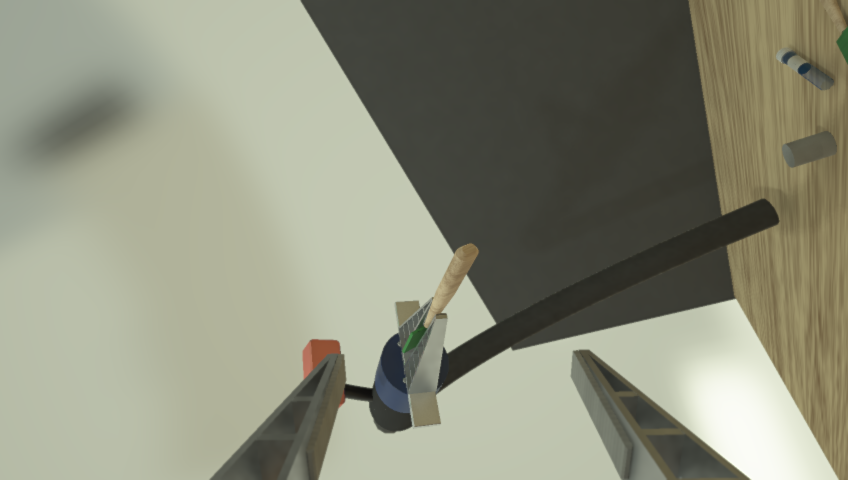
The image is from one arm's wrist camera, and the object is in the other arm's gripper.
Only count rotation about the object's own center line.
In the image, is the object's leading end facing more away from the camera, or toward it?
toward
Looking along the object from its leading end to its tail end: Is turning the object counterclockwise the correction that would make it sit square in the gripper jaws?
no
